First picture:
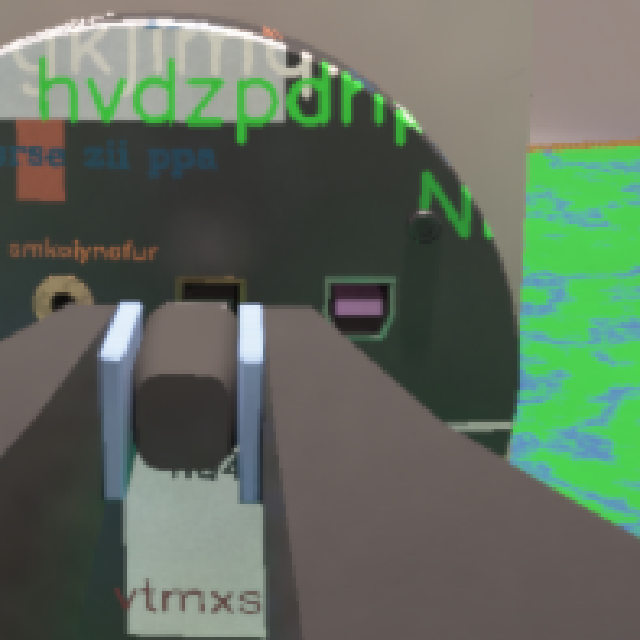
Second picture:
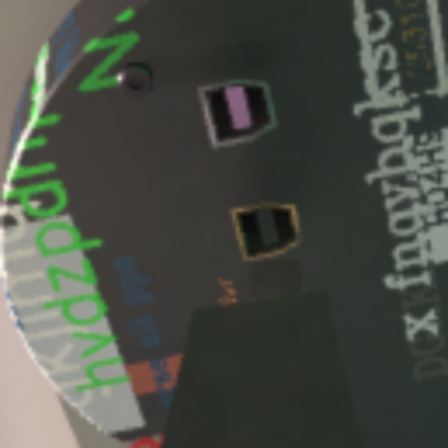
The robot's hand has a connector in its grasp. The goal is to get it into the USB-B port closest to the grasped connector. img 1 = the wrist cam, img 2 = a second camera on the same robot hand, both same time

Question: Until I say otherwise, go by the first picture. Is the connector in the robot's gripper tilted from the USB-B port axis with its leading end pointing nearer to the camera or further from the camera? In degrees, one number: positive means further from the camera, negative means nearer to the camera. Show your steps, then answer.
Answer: Leading end at [196, 330]
30 mm back along its center line: [186, 399]
If it were straight, that would be at [181, 419]
The difference has a component of 20.1 px nearer to the camera
At about 8.47 px/mm, that's 20.1 / 8.47 = 2.4 mm
Its rear end leans asin(2.4 / 30) = 5° that way, so its leading end points further from the camera
Answer: 5
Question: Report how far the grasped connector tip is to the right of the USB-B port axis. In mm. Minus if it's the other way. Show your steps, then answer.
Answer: Leading end at [196, 330], USB-B port at [210, 308]
Gap along the axis ≈ 9.5 mm
Pushed straight in, it lands at [200, 307]
Its miss has a component of 10.0 px to the left
Scale that way ≈ 7.31 px/mm
Offset = 10.0 / 7.31 = 1.4 mm
Answer: -1.4
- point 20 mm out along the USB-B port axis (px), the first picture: [203, 358]
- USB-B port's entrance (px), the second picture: [267, 229]
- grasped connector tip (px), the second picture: [276, 280]
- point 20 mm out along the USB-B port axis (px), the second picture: [283, 324]
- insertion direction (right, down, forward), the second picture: [-0.09, -0.60, 0.79]
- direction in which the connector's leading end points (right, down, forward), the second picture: [-0.01, -0.60, 0.80]
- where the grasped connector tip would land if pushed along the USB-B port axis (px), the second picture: [269, 237]
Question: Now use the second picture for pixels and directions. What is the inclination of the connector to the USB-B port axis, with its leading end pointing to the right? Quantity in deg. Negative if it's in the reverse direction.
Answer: 4
